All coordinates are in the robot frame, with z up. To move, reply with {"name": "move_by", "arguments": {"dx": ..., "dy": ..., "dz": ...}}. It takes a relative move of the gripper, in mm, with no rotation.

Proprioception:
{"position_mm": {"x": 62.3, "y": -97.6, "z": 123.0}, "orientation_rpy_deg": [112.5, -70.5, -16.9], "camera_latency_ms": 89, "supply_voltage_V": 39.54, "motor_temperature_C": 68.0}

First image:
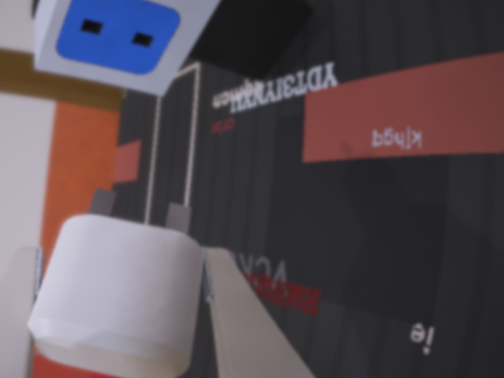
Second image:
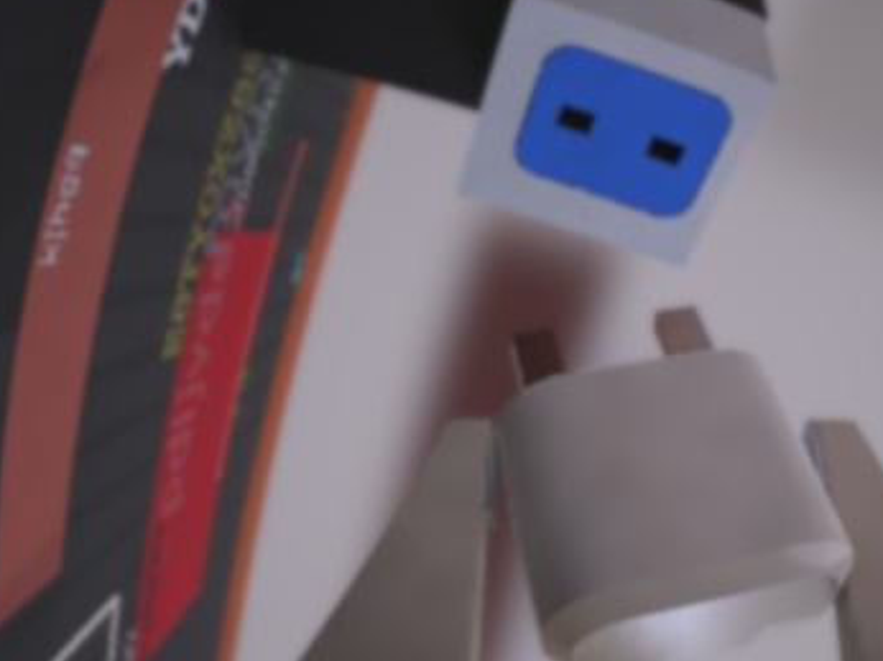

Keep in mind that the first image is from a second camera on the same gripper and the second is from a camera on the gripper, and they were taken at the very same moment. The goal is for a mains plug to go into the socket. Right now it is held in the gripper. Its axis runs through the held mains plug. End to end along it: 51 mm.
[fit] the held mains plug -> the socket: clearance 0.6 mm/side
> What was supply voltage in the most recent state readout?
39.54 V

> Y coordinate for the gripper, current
-97.6

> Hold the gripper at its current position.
{"name": "move_by", "arguments": {"dx": 0.0, "dy": 0.0, "dz": 0.0}}
